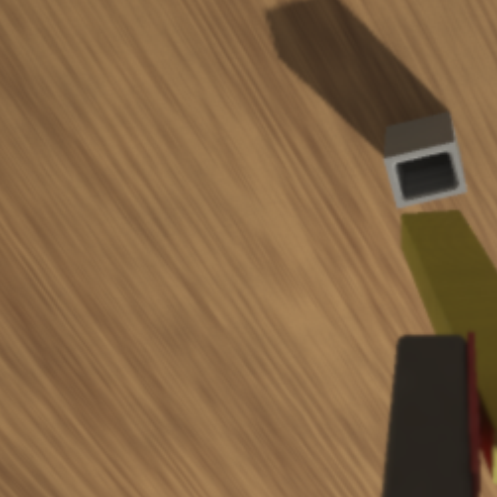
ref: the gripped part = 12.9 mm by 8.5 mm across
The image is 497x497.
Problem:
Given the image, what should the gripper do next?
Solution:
Tilt the gripped part's tail end 8° left, pivoting on its tip. Roll it 13° counterclockwise, as seen from its tail end. Move the gripped part 1 mm left and 1 mm toward the camera. Then push it straight in.
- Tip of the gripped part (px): (431, 230)
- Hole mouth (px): (425, 175)
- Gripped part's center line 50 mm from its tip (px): (481, 330)
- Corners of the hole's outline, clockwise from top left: (393, 164), (448, 151), (457, 186), (403, 199)
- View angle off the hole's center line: 18°
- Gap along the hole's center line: 34 mm
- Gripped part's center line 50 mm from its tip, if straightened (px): (437, 340)
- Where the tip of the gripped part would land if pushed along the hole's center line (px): (428, 180)
